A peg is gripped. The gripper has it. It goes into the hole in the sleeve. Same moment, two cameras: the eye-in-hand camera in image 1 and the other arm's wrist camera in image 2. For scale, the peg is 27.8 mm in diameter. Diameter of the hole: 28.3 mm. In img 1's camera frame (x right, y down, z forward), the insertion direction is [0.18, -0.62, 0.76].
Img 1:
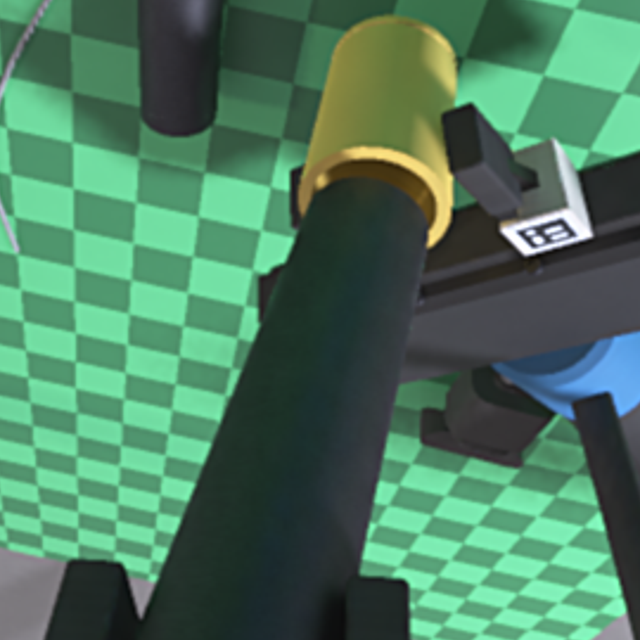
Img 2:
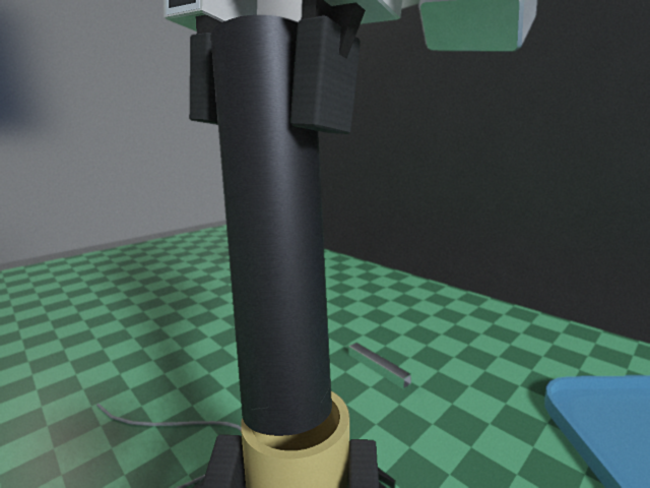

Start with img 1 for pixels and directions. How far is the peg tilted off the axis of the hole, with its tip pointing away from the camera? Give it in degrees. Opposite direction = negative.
4
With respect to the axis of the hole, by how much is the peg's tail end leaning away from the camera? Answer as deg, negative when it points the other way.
-4
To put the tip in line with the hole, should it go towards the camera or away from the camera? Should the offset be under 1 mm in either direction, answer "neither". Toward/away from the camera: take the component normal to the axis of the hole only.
towards
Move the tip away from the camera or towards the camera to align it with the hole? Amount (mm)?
towards, 2.5 mm
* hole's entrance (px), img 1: (373, 206)
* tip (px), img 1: (366, 227)
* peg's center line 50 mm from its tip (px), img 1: (311, 408)
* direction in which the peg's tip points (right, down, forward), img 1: [0.27, -0.55, 0.79]
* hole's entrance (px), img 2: (295, 416)
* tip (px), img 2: (287, 407)
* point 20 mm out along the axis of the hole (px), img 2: (293, 359)
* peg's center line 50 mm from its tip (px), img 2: (277, 247)
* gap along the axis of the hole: 4.4 mm
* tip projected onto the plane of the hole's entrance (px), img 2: (288, 419)
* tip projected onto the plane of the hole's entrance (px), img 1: (368, 214)
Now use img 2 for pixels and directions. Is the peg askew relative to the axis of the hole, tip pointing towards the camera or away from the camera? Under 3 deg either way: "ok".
towards
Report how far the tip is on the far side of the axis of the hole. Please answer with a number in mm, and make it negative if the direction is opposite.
-1.1
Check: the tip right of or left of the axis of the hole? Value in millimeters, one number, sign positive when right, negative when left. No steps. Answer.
-2.4
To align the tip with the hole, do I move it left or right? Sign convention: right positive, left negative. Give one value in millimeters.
2.4
